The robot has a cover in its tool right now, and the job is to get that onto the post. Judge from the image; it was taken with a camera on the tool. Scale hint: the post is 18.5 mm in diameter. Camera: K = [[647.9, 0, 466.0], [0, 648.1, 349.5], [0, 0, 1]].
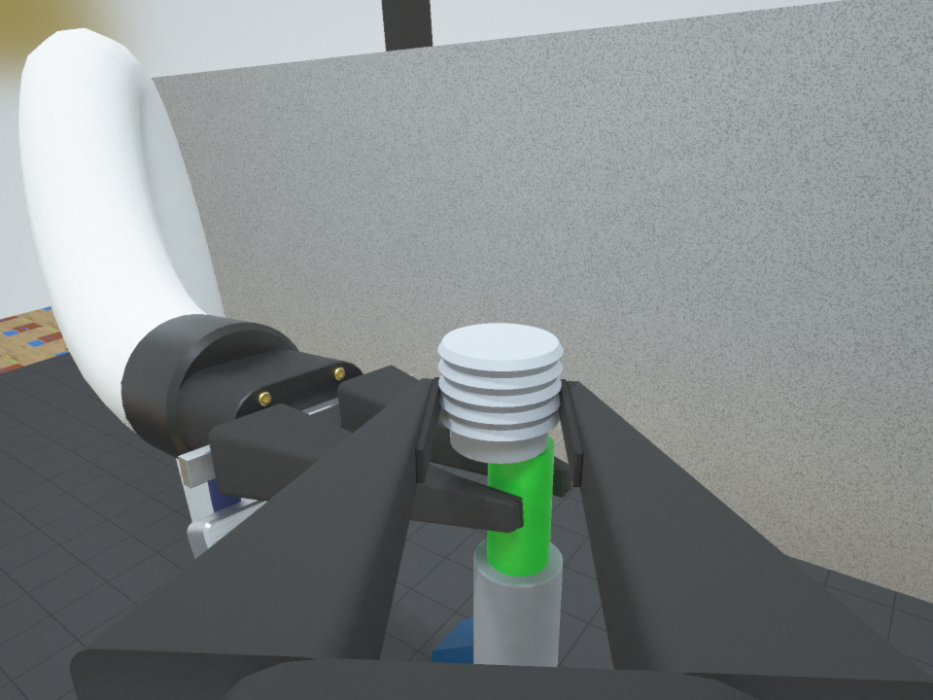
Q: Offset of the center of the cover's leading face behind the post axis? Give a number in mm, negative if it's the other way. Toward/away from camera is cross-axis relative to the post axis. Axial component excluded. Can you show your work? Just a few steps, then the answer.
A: Leading end at (498, 440), post at (521, 442)
Gap along the axis ≈ 1.7 mm
Pushed straight on, it lands at (498, 446)
Its miss has a component of 4.5 px toward the viewer
Scale that way ≈ 1.67 px/mm
Offset = 4.5 / 1.67 = 2.7 mm
So: -2.7
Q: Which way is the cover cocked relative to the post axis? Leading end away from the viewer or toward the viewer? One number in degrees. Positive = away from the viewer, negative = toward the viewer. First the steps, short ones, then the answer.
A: If it were straight, the cover would be seen about 63° from end-on
It's seen about 63° from end-on
Its rear end leans 63 - 63 = 0°
So: 0
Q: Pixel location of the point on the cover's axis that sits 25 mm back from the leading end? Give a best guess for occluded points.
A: (500, 354)
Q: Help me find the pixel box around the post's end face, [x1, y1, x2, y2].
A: [488, 427, 554, 458]
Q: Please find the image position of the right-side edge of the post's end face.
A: (554, 443)
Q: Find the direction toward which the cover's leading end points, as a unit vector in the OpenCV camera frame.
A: [0.00, 0.94, 0.33]
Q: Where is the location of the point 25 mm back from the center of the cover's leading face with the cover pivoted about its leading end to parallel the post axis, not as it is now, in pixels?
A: (500, 354)
